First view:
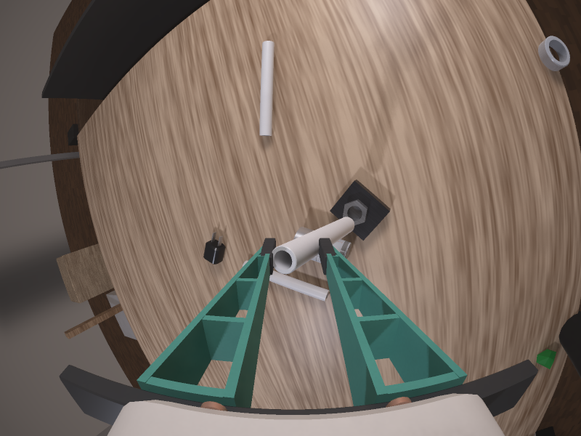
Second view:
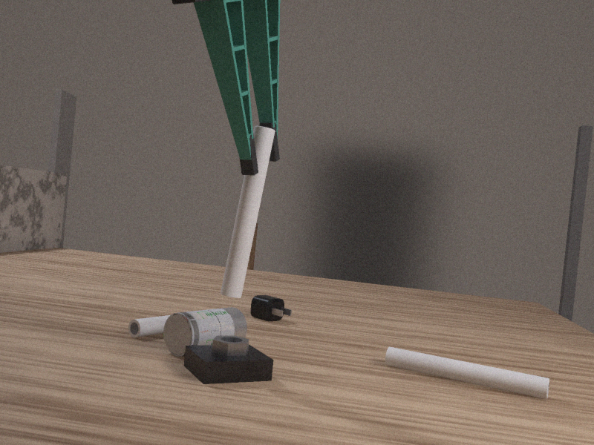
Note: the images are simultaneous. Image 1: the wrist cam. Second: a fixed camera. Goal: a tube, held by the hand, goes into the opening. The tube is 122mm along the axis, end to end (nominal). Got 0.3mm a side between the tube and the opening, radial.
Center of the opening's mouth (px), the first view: [354, 213]
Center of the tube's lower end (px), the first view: [346, 224]
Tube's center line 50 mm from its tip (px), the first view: [329, 234]
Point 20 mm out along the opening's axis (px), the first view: [350, 217]
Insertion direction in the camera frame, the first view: [0.40, -0.21, 0.89]
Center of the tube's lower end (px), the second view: [230, 295]
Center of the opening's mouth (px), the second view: [231, 339]
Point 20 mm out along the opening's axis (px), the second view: [234, 311]
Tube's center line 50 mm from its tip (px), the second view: [244, 227]
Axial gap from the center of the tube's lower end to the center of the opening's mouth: 30.6 mm
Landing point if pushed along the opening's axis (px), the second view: [226, 337]
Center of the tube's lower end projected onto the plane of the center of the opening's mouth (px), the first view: [352, 217]
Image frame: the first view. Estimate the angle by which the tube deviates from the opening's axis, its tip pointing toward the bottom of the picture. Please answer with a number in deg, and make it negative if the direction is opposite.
5
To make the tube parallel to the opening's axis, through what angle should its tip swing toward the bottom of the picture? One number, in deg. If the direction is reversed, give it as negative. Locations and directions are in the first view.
-5
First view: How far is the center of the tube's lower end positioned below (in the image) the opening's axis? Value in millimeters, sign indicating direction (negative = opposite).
5.0
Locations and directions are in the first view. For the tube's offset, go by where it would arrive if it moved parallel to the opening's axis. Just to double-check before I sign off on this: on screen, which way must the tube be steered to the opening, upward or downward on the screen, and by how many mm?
Upward, 5.0 mm
